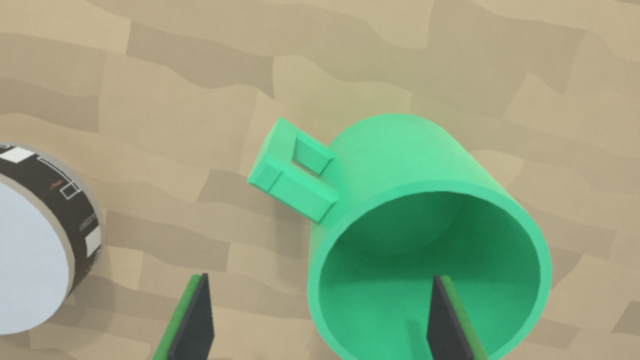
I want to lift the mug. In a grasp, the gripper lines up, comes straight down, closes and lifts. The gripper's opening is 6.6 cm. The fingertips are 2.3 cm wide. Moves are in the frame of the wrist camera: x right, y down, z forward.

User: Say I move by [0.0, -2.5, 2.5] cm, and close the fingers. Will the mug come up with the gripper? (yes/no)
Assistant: yes

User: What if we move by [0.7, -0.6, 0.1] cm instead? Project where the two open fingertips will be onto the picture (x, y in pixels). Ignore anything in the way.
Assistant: [236, 283] and [451, 284]

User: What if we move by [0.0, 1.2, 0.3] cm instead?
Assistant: [214, 340] and [426, 342]
